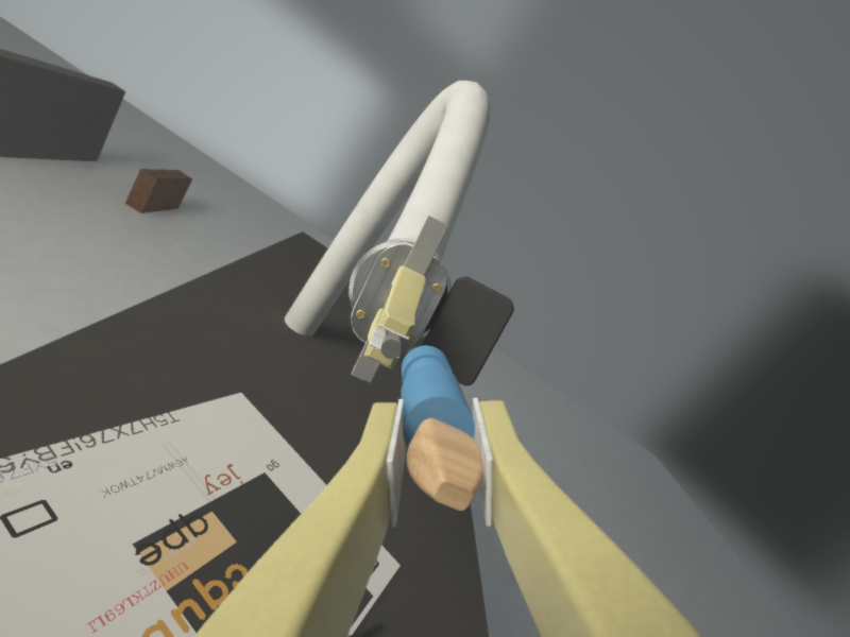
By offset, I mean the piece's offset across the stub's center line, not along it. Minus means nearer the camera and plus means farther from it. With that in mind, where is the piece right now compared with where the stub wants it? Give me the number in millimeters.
-2.2 mm
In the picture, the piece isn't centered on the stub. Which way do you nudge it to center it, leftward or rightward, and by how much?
Leftward, 11.8 mm
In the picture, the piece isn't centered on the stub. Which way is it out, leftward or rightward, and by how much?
Rightward, 11.8 mm
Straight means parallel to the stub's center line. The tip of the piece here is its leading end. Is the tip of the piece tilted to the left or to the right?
The tip is tilted to the left.
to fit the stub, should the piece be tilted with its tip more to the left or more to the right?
right
